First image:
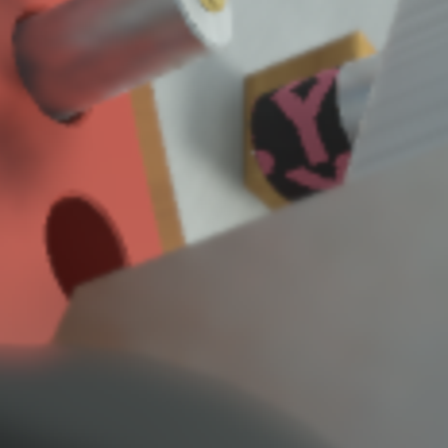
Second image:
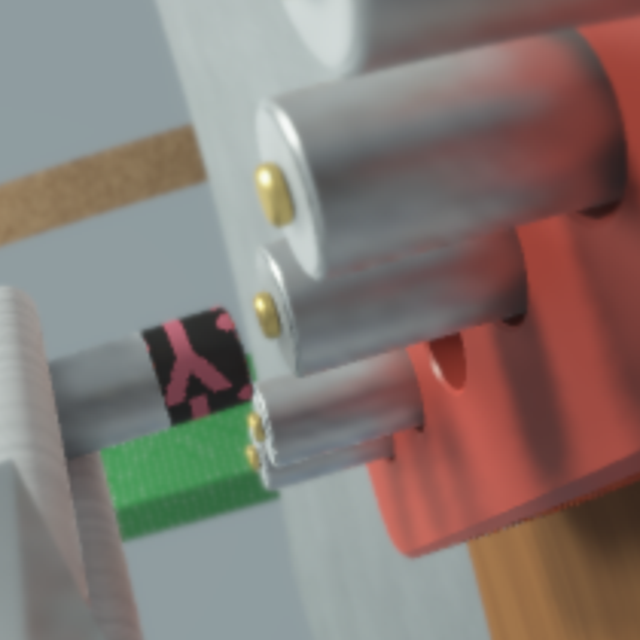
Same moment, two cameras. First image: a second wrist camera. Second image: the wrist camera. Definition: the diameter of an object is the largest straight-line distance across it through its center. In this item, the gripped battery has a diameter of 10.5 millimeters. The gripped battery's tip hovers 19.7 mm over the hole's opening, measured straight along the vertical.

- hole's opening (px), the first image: (90, 256)
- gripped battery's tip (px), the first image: (278, 149)
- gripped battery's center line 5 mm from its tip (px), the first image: (324, 133)
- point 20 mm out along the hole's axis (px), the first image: (266, 192)
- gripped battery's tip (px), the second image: (238, 352)
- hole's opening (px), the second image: (438, 332)
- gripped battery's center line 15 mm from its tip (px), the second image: (102, 396)
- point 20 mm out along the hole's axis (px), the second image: (251, 386)
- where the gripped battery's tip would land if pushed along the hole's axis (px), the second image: (412, 302)
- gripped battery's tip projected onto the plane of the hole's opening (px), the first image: (111, 212)
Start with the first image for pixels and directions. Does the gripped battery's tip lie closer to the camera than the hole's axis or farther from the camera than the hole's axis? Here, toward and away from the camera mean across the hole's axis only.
farther
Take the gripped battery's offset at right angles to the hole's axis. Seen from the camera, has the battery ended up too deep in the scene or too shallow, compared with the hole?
Too deep
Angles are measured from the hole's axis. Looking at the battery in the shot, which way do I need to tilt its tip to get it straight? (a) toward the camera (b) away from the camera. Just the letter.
a
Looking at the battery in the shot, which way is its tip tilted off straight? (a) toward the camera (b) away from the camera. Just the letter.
b
